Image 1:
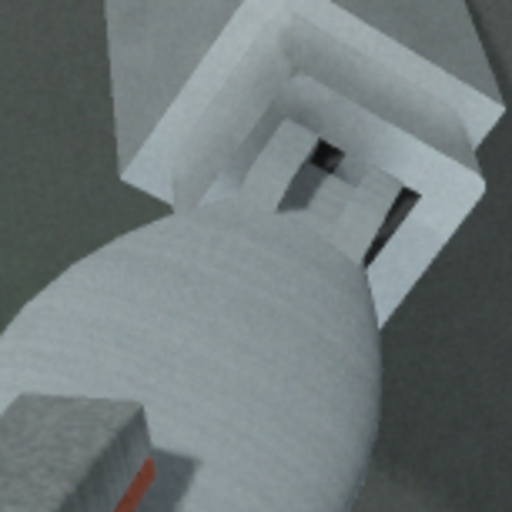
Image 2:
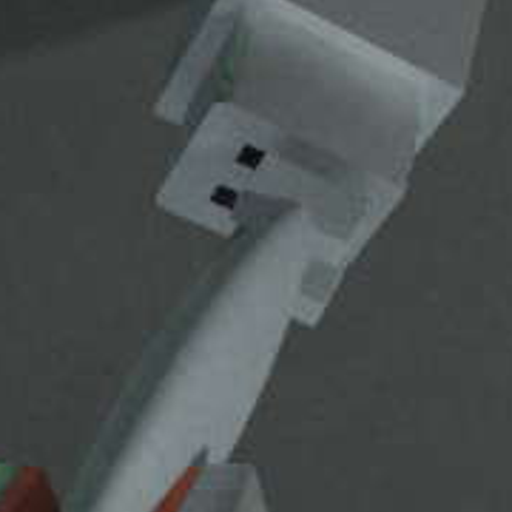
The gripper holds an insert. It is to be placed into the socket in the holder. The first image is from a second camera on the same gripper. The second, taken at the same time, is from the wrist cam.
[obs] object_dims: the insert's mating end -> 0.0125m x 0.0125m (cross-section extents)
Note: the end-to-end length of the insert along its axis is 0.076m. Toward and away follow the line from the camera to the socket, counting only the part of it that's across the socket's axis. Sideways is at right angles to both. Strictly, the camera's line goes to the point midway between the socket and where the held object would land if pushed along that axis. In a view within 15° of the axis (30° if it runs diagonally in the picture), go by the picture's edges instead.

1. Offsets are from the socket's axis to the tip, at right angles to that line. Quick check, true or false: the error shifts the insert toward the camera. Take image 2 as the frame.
True
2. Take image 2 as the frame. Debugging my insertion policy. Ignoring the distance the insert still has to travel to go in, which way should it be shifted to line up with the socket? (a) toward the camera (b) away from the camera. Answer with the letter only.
b
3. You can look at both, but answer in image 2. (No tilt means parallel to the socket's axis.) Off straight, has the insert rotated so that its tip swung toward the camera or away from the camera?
Away from the camera
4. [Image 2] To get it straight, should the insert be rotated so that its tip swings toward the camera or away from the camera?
Toward the camera
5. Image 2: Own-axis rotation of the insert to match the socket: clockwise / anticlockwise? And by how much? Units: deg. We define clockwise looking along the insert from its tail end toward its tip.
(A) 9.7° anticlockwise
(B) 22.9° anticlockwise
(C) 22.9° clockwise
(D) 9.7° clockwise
D
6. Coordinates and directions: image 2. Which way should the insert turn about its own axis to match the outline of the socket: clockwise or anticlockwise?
Clockwise
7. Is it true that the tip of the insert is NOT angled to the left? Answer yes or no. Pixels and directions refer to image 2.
yes
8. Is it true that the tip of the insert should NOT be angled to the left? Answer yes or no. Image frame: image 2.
no
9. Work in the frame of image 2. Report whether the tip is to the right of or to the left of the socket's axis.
Right
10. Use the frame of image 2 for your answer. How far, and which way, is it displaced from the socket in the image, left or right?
3 mm right
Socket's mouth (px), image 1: (334, 212)
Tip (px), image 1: (323, 194)
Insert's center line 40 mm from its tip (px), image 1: (190, 408)
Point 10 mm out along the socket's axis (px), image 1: (345, 260)
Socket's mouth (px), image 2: (279, 196)
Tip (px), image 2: (305, 216)
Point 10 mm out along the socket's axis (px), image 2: (260, 260)
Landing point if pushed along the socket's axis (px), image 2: (312, 191)
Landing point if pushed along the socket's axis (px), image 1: (318, 175)
